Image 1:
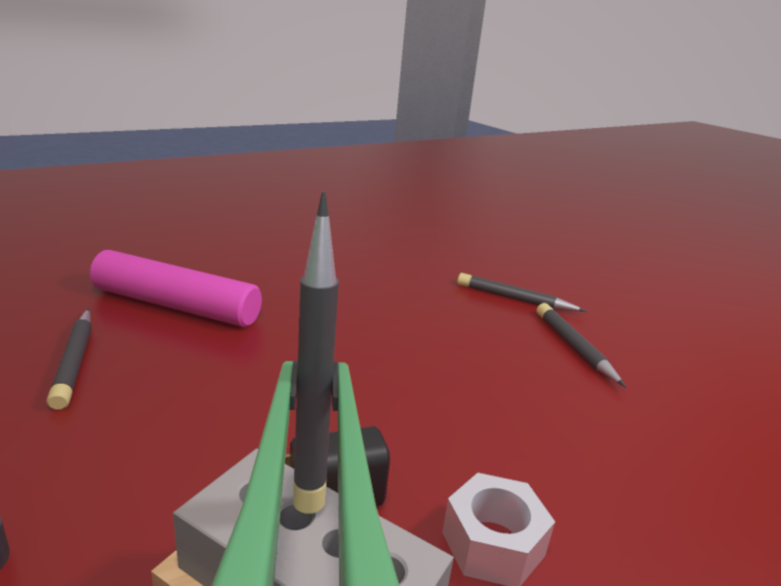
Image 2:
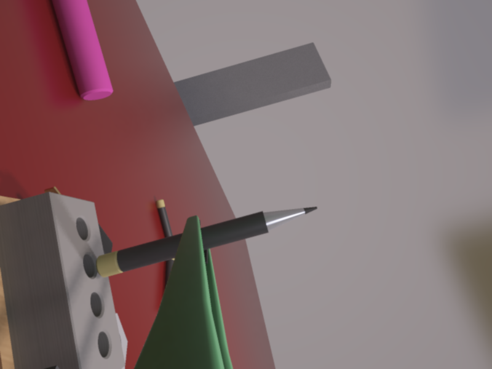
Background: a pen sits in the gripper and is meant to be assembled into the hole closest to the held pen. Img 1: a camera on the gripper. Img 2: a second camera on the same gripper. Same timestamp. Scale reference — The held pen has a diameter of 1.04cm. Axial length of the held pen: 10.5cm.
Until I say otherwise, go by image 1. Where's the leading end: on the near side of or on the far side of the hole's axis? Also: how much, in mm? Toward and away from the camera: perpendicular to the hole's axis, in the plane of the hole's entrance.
far side, 2.8 mm
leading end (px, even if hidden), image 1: [309, 503]
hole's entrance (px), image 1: [296, 514]
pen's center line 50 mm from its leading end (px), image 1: [315, 375]
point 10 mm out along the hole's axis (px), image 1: [296, 491]
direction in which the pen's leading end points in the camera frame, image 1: [-0.09, 0.90, 0.42]
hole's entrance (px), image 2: [90, 265]
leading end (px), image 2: [100, 266]
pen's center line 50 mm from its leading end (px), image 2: [202, 238]
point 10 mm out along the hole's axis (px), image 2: [111, 259]
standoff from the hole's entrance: 2.1 mm
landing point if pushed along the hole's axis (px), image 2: [95, 268]
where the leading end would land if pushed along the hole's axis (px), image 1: [308, 508]
